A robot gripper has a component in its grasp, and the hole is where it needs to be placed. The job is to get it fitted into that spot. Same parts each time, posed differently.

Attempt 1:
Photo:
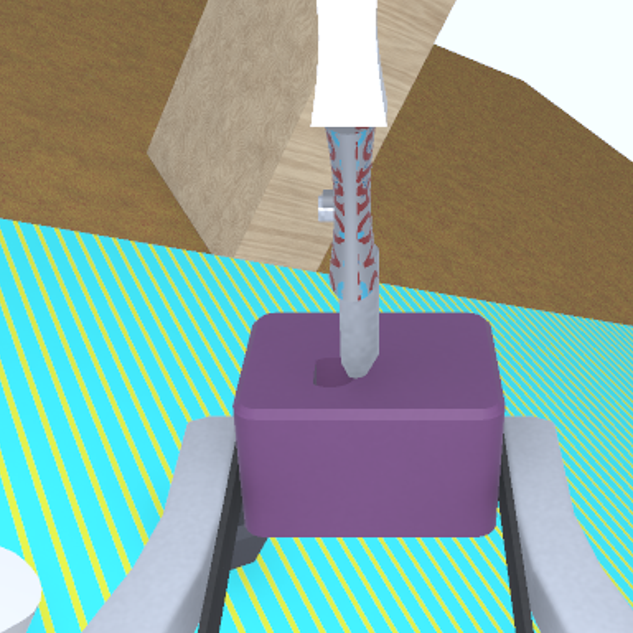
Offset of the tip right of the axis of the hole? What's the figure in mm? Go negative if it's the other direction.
3
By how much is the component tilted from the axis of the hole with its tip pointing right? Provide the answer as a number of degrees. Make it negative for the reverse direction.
0.0
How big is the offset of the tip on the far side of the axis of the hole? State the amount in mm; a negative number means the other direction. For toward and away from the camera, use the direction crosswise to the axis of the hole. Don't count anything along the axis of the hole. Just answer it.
0
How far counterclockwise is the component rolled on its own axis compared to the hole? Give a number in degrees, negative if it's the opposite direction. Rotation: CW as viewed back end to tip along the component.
0.0
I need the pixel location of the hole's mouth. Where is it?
(331, 372)

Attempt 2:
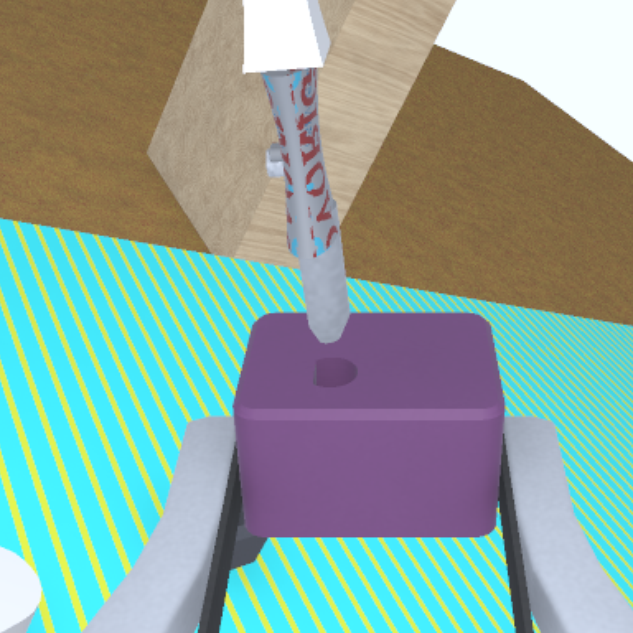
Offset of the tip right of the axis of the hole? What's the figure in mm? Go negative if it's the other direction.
0
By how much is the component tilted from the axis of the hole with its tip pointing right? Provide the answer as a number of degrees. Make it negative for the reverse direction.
5.0
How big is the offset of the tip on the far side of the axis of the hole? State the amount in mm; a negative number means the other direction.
-3
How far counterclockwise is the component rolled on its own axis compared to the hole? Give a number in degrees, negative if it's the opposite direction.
-1.7
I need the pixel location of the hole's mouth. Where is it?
(331, 372)

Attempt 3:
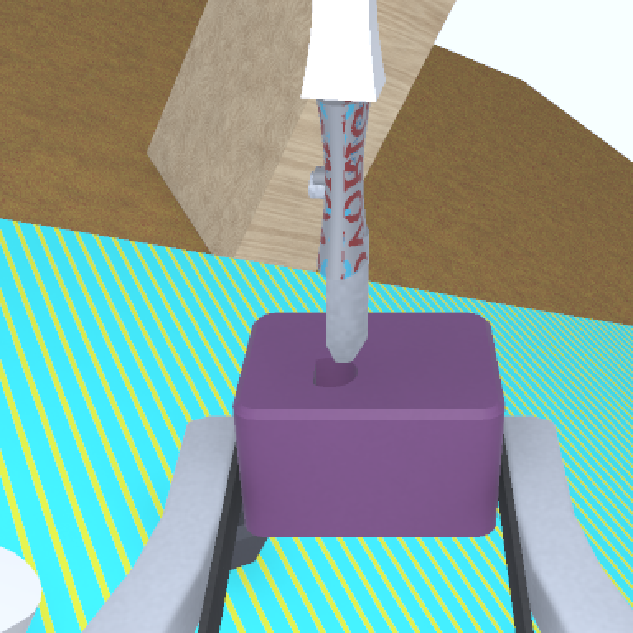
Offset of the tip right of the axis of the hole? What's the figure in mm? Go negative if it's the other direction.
2
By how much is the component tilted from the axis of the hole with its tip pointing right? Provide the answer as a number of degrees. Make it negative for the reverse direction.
-1.8
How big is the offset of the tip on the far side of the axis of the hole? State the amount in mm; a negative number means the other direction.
0
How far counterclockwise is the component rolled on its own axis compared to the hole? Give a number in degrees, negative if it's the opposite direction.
-6.2
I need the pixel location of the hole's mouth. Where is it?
(331, 372)

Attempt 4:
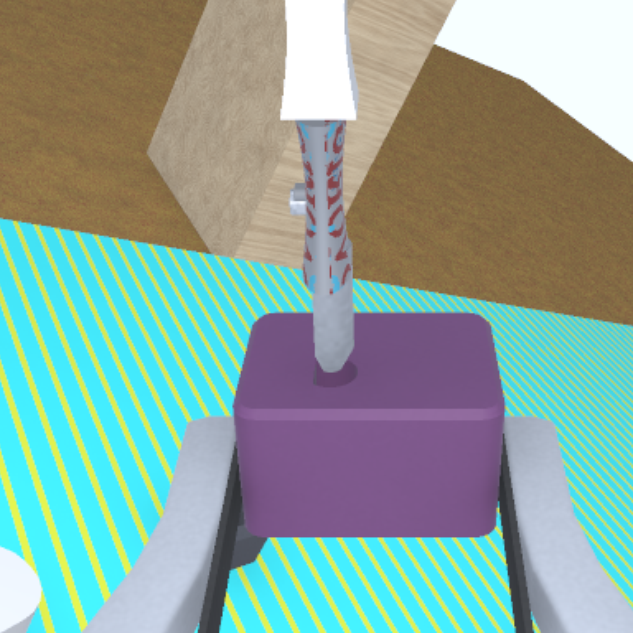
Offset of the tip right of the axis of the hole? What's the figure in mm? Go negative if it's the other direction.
0
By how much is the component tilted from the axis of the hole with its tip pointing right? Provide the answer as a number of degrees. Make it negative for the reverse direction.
0.0
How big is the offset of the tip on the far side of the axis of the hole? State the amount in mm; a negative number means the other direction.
0
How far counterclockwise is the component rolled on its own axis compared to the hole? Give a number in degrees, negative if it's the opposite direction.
0.0
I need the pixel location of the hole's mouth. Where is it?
(331, 372)

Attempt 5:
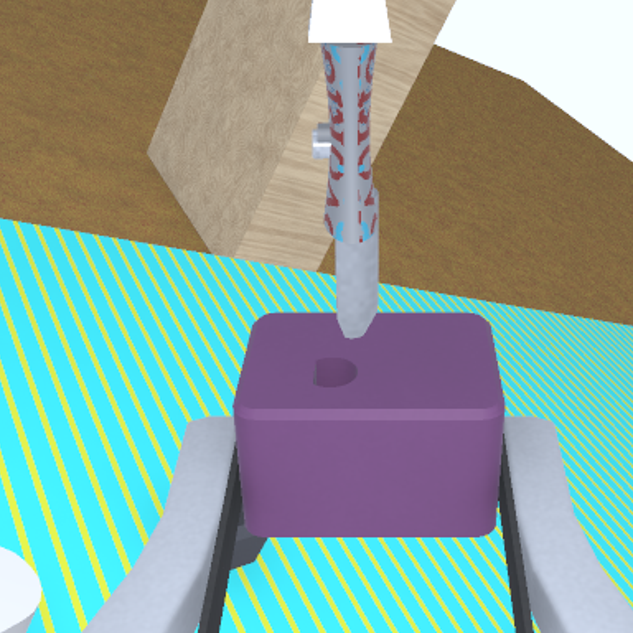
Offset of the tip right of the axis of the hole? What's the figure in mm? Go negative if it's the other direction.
3
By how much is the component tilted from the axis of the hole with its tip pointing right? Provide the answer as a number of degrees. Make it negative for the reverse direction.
-0.6
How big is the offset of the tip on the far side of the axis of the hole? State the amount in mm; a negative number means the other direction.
-6
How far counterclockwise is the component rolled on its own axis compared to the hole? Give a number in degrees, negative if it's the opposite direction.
3.9
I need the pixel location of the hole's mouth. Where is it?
(331, 372)

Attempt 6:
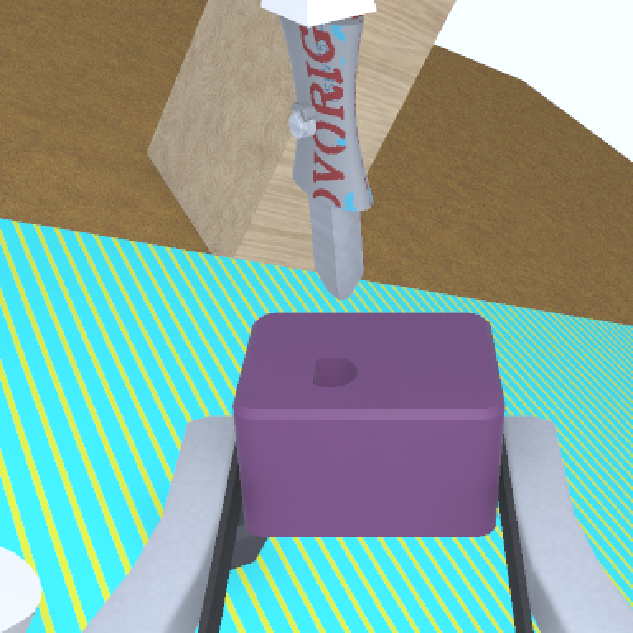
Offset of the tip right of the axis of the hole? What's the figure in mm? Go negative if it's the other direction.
1
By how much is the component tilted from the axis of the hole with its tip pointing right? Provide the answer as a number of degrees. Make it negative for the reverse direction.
2.2
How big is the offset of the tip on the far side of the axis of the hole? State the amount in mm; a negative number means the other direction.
-1
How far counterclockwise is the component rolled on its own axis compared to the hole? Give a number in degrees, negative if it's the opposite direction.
35.7
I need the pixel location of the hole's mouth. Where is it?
(331, 372)

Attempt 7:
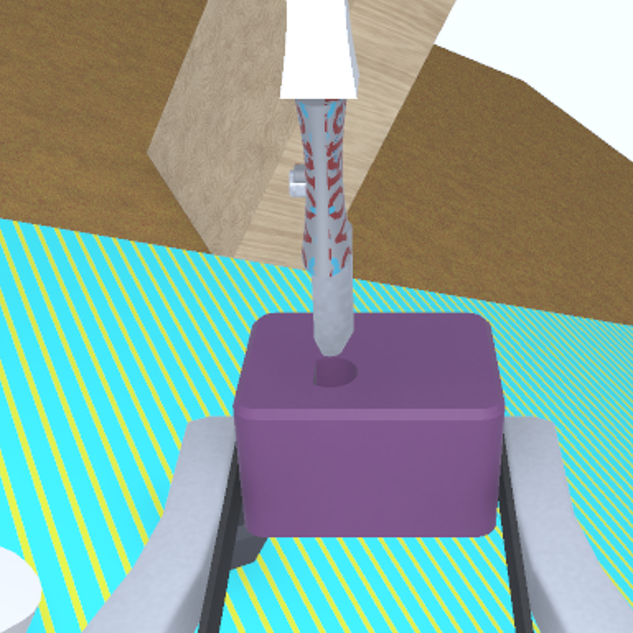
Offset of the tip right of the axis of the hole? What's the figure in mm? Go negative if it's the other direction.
0
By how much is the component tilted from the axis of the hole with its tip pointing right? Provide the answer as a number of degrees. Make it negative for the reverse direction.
-0.1
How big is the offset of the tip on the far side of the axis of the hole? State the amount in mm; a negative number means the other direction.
0
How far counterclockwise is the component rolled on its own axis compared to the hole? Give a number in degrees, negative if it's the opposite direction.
0.0
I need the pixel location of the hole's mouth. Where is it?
(331, 372)

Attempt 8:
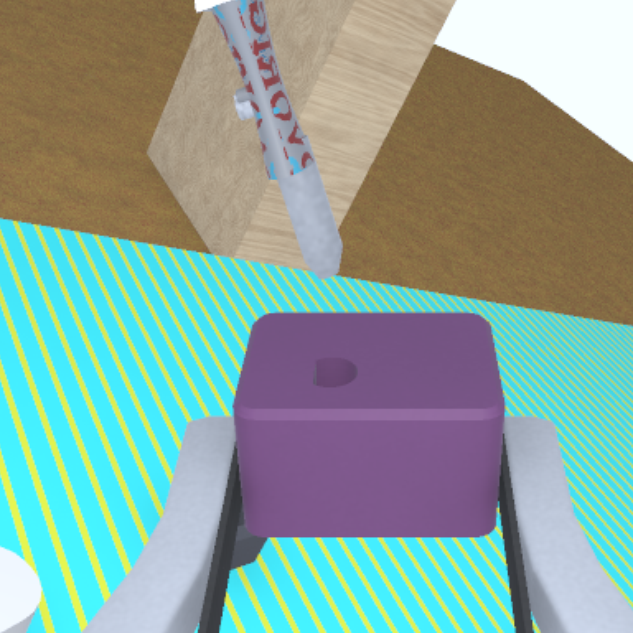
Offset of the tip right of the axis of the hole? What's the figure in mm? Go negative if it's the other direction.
0
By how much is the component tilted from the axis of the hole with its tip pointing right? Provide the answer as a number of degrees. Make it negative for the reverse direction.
15.5
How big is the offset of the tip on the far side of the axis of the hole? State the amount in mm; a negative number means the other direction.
4
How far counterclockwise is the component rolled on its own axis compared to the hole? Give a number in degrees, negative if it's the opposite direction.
1.3
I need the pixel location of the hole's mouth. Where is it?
(331, 372)
